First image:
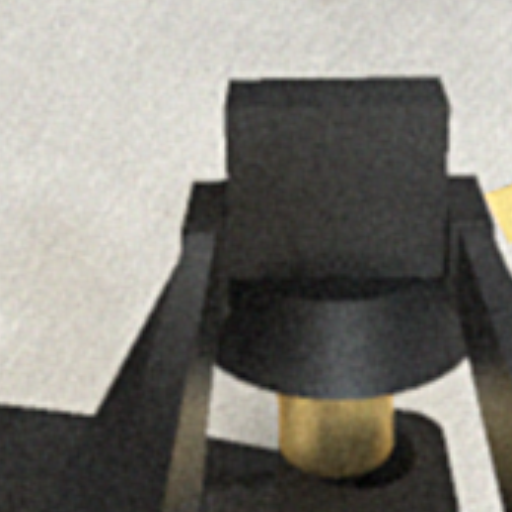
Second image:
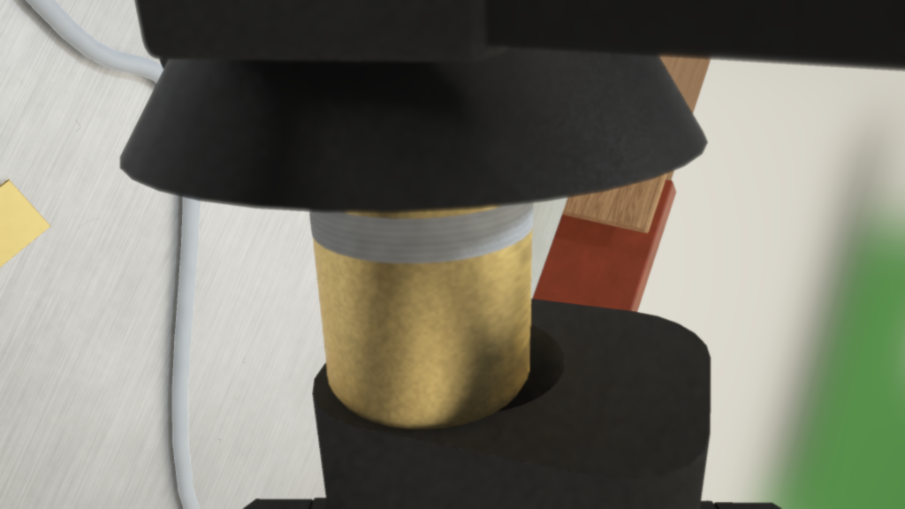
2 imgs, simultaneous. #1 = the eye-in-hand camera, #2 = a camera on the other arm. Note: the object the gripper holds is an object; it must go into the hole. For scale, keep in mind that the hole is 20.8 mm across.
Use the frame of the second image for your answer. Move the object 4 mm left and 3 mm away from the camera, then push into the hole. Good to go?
No. That move goes the wrong way. Shift the object 4 mm right and 3 mm away from the camera. Then slide it straight in.
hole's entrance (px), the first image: (359, 453)
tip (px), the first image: (335, 443)
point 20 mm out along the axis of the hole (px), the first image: (358, 355)
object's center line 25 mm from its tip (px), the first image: (335, 321)
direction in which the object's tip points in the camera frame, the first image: [0.02, 0.92, 0.40]
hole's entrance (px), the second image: (467, 357)
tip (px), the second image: (429, 371)
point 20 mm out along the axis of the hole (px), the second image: (462, 176)
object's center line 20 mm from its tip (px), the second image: (421, 183)
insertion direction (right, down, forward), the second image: [0.03, 0.93, 0.38]
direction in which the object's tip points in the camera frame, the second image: [0.02, 0.93, 0.37]
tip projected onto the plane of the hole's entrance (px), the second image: (429, 373)
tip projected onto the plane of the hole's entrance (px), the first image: (335, 444)

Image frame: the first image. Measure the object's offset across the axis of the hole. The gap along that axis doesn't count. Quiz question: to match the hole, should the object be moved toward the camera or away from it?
Toward it

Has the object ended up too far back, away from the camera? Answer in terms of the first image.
Yes

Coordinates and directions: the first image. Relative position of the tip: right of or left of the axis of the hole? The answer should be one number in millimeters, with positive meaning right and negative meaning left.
-4

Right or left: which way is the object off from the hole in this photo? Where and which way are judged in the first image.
It's off to the left.
